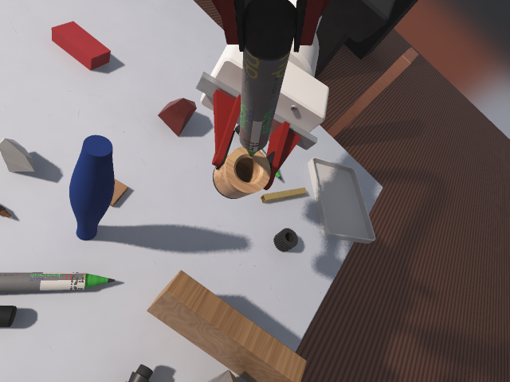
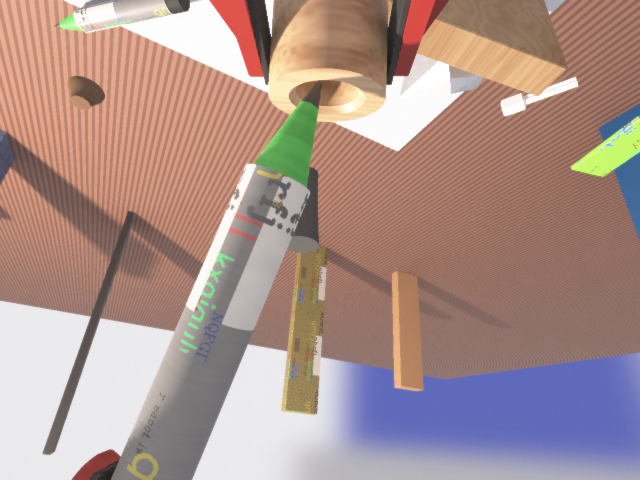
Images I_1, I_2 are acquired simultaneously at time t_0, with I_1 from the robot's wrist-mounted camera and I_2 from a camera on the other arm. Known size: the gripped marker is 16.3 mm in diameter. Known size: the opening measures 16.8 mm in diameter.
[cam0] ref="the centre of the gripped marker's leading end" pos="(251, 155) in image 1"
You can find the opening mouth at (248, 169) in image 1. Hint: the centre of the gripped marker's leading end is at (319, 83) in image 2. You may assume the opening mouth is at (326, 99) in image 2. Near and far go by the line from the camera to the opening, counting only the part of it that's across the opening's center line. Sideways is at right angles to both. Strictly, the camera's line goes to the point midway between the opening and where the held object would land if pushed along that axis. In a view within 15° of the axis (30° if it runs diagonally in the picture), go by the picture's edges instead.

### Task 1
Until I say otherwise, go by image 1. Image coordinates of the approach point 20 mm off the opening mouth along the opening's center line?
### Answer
(261, 162)
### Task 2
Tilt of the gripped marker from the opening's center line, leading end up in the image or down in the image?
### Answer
down
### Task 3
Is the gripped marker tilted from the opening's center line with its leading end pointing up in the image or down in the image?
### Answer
down
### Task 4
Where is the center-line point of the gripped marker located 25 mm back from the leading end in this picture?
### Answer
(253, 138)
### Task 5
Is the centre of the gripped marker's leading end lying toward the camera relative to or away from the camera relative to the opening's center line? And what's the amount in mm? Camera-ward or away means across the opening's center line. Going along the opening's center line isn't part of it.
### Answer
6 mm away
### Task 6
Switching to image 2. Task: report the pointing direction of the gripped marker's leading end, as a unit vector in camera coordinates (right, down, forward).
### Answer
[0.38, -0.92, 0.08]
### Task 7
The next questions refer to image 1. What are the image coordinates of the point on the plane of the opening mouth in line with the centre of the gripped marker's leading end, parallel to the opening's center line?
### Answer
(250, 155)
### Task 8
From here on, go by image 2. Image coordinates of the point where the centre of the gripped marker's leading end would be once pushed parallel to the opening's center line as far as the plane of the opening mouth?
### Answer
(319, 81)
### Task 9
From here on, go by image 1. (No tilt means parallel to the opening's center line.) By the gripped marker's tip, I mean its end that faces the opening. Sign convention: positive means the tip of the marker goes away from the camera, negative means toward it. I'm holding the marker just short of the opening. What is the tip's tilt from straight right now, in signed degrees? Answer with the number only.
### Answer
11
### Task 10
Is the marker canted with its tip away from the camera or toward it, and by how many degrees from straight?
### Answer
Tip away from the camera, 11°
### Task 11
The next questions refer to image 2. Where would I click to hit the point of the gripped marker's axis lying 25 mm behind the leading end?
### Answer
(279, 177)
